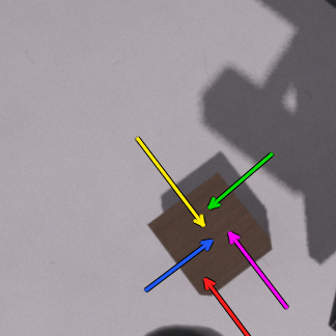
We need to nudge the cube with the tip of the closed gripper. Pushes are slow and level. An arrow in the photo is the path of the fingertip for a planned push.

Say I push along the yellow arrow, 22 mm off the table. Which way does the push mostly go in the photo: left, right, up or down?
down

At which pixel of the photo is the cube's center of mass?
(214, 238)

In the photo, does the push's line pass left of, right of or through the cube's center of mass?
Through it

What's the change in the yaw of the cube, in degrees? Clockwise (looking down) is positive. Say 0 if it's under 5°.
0
